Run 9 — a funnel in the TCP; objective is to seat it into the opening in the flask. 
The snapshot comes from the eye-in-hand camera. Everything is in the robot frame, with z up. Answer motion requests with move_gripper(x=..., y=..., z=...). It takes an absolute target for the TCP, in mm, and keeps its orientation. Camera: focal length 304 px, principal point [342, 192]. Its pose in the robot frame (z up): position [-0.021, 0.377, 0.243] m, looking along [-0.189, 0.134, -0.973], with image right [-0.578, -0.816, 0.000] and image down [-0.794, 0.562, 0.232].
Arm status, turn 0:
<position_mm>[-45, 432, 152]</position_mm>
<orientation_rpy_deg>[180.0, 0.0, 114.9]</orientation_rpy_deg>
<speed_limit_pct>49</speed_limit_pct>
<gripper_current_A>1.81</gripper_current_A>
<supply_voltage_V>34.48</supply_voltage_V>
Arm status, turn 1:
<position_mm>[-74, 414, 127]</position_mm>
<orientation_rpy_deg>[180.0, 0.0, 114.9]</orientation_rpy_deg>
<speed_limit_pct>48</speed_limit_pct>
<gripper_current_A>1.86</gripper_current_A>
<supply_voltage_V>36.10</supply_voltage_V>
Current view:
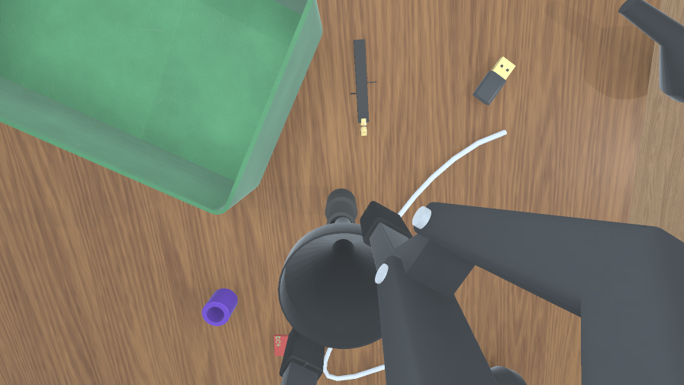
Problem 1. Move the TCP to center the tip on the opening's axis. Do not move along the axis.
move_gripper(x=-74, y=416, z=127)

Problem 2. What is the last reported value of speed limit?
48%

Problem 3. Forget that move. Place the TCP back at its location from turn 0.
move_gripper(x=-45, y=432, z=152)

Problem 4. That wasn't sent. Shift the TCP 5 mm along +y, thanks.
move_gripper(x=-74, y=419, z=127)
